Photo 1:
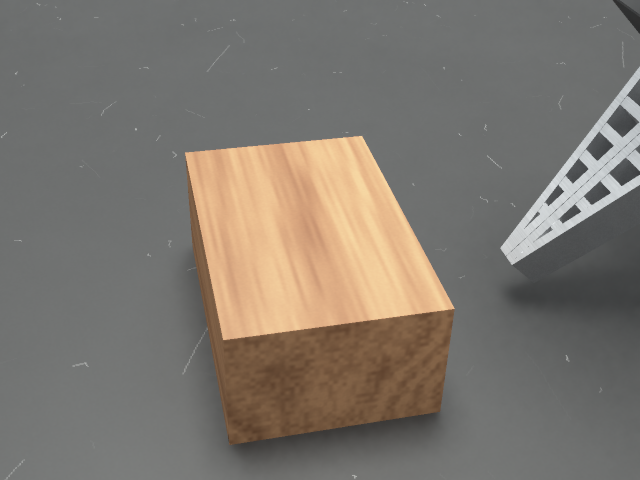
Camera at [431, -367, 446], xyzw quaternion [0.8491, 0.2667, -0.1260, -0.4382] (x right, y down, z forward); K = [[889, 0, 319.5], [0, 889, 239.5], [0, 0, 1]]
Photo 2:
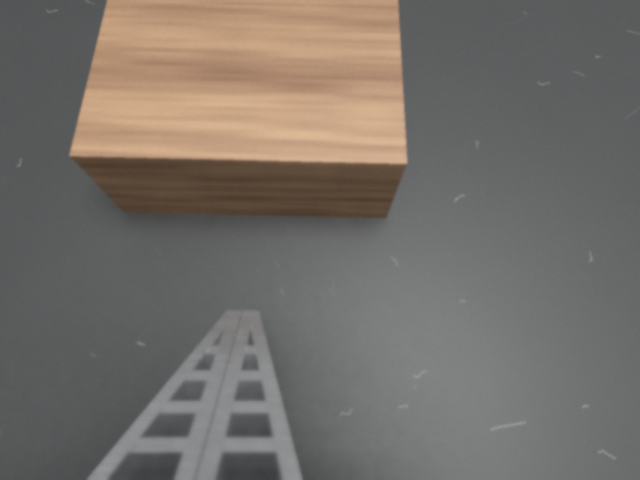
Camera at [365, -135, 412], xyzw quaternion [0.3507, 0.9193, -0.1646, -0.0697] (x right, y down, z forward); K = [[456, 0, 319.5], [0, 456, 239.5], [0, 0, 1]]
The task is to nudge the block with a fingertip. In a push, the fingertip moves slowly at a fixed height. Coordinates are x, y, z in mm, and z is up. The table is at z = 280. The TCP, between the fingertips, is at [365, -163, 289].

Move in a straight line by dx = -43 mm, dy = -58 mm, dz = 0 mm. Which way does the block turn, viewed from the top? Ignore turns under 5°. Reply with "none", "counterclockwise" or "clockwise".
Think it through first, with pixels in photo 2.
The push goes from [243, 329] to [237, 104].
In photo 2, it goes mostly up.
The center of mass is at [254, 111]. Projected to the push's height, it's at [257, 125].
The push's line passes left of the center of mass.
Pushing up, left of the center of mass, turns it clockwise.
Answer: clockwise

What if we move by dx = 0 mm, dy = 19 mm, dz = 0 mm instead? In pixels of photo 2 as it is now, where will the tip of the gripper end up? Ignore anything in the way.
[289, 383]

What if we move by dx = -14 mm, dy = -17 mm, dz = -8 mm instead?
[249, 259]
